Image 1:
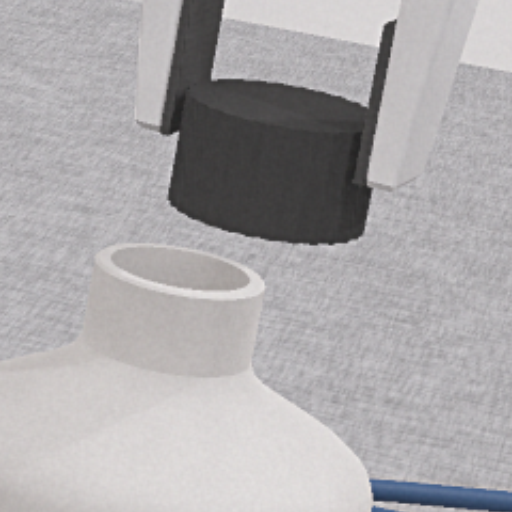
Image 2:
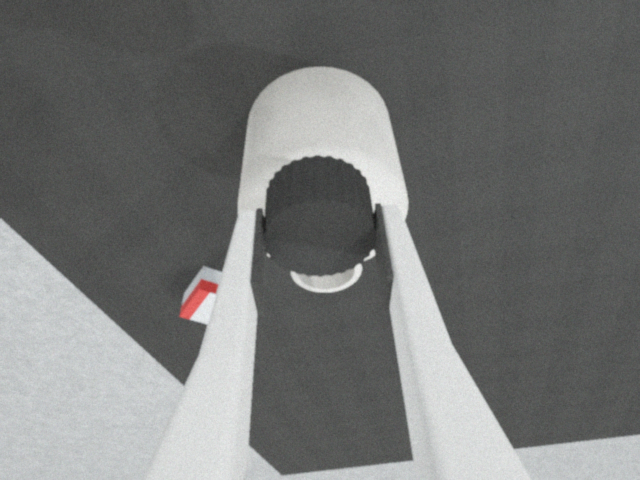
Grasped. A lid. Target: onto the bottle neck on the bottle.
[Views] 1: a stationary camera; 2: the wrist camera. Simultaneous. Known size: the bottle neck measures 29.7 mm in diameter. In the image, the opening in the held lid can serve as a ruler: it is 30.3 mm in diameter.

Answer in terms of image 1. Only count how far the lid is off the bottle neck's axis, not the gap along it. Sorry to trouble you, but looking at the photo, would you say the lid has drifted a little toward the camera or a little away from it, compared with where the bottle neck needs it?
away
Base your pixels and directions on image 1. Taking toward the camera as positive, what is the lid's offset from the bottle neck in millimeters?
-42.3 mm
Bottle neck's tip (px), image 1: (180, 268)
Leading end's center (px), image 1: (265, 214)
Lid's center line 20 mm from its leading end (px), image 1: (284, 111)
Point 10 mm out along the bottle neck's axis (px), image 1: (190, 214)
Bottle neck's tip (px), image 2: (326, 272)
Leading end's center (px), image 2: (318, 196)
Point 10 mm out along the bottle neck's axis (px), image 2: (327, 291)
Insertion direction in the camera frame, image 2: [-0.03, -0.73, 0.68]
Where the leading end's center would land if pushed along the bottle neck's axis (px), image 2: (317, 194)
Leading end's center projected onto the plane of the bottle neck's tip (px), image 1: (264, 221)
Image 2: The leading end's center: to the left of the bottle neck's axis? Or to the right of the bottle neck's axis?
Left
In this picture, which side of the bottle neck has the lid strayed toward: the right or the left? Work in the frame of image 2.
It has strayed toward the left.
